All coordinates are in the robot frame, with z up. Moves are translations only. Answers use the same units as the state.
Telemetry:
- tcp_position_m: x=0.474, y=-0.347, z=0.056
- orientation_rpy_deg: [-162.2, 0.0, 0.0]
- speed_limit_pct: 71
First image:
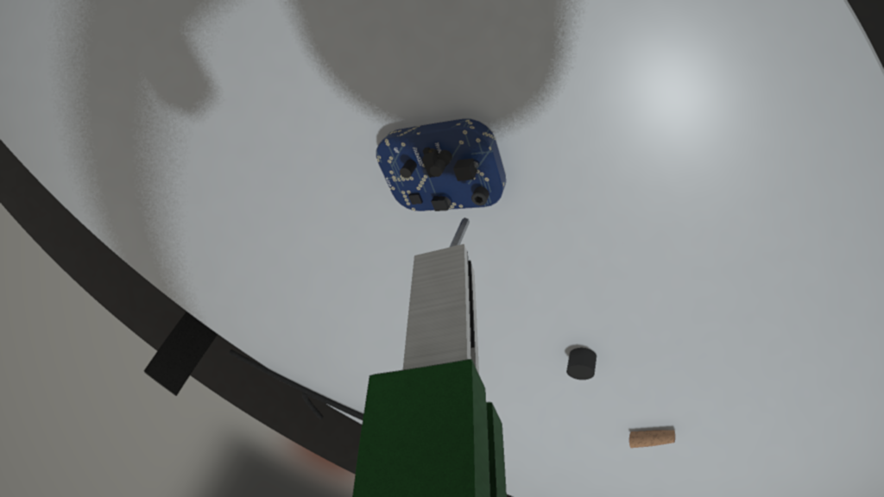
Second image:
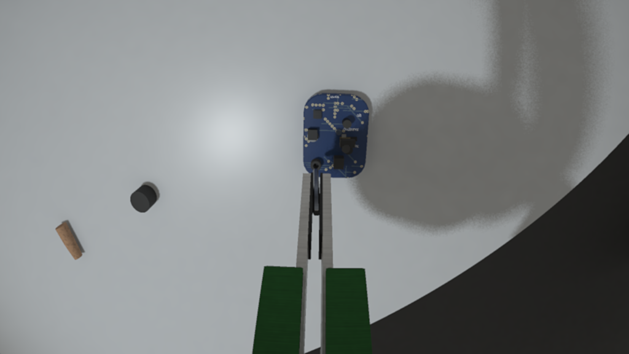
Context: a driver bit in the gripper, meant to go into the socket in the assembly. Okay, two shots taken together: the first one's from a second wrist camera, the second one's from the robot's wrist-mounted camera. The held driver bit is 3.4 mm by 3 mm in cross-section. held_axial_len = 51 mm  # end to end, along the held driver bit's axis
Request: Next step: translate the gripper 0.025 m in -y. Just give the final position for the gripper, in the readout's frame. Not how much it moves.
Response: x=0.474, y=-0.372, z=0.056
